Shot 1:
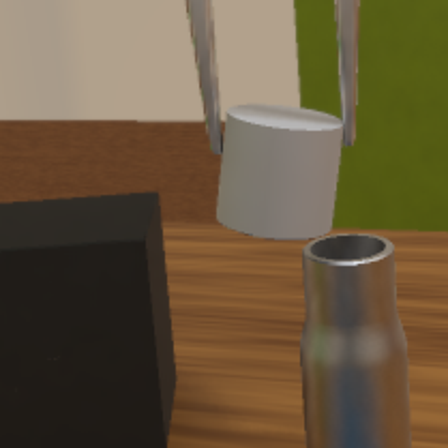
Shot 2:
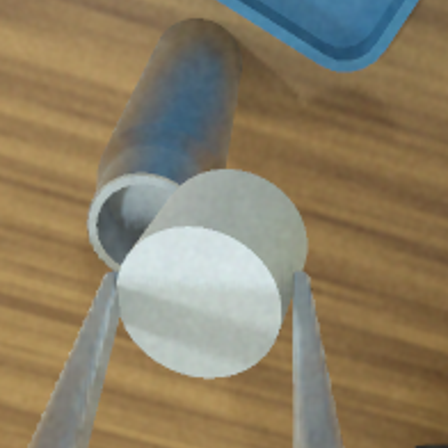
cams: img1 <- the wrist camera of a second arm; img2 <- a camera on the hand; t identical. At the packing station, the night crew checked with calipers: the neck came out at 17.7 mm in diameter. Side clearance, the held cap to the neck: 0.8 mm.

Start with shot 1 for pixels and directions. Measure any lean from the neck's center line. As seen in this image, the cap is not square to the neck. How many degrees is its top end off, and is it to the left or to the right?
10 degrees, to the right

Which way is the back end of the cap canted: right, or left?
It's canted right.

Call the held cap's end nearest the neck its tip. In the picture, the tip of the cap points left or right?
left

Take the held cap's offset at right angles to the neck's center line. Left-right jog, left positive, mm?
-13.7 mm

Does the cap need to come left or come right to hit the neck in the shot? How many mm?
Right, 13.7 mm

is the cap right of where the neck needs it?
no

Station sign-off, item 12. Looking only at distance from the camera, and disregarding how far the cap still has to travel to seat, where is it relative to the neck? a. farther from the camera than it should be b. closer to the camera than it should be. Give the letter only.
b

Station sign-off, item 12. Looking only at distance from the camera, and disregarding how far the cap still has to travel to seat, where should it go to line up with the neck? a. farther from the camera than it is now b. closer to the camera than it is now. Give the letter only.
a
